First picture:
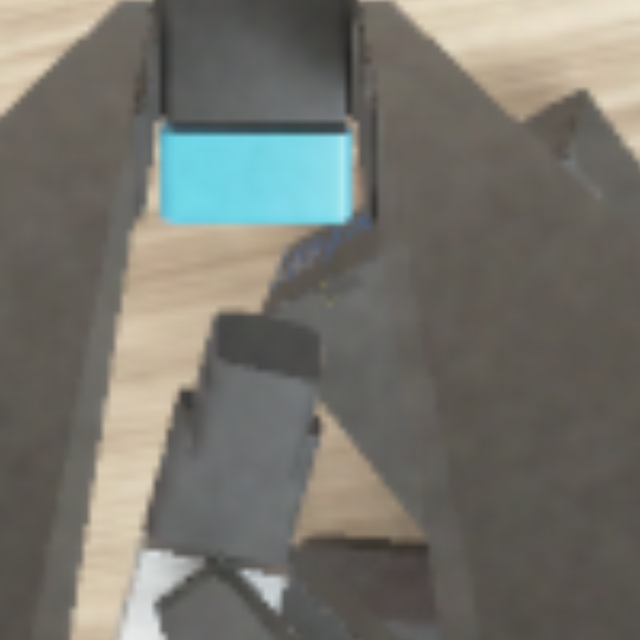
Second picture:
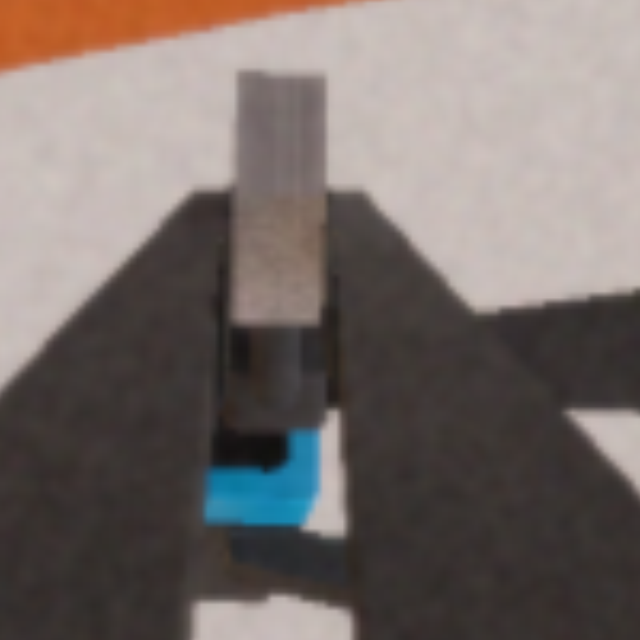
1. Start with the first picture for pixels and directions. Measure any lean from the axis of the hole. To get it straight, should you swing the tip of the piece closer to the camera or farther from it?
farther
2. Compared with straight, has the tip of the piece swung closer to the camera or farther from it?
closer
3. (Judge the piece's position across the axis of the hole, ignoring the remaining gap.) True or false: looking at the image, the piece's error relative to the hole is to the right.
True
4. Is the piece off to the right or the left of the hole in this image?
The right
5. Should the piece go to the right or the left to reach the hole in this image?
The left
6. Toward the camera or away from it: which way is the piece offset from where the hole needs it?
Toward
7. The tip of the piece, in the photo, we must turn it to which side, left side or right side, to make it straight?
left
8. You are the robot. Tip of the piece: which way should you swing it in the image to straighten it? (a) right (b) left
b
